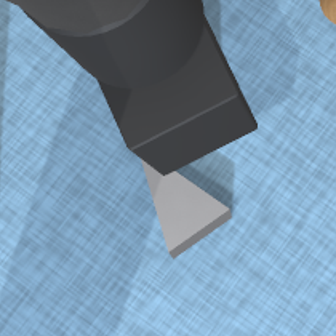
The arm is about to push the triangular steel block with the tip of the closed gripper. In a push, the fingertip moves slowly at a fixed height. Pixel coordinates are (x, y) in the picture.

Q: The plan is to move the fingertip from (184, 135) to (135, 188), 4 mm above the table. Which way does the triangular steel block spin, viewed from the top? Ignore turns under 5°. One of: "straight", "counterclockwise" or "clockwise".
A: counterclockwise
